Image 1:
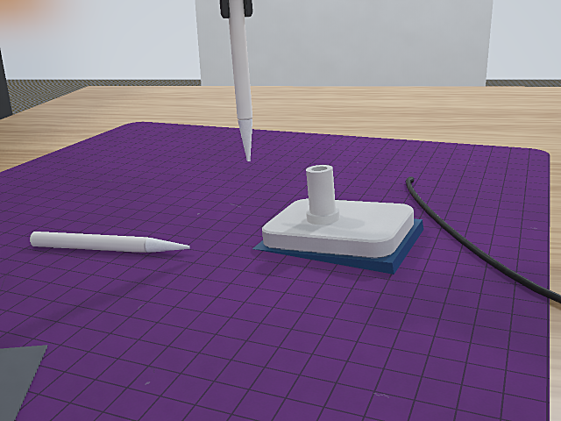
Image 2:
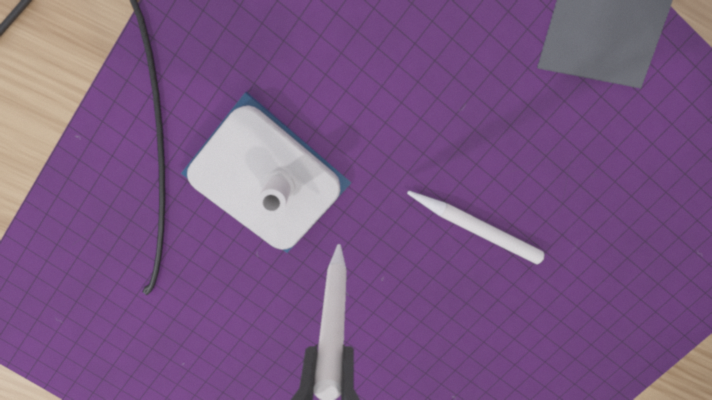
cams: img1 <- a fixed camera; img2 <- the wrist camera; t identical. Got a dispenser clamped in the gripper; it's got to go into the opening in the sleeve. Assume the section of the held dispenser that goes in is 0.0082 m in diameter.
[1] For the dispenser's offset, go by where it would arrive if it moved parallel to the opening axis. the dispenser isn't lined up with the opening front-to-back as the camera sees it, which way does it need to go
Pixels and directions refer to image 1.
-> forward, toward the camera
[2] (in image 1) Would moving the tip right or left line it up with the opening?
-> right
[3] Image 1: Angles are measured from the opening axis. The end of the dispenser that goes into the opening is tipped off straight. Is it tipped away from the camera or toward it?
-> toward
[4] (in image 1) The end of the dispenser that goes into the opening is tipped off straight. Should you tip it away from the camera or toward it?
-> away
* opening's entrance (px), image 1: [319, 168]
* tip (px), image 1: [248, 161]
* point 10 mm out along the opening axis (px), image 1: [317, 150]
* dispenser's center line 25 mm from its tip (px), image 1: [244, 115]
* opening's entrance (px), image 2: [271, 202]
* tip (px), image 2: [339, 245]
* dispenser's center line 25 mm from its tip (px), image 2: [336, 272]
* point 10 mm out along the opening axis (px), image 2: [268, 209]
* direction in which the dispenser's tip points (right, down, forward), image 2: [0.00, -0.38, 0.93]
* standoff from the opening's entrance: 4.8 mm
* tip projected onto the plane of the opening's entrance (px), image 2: [338, 241]
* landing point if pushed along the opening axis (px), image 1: [249, 169]
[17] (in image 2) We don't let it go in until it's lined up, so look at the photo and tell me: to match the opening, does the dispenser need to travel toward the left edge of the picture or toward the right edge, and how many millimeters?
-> Toward the left edge, 37.0 mm
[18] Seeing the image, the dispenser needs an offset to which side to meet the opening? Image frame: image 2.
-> The left
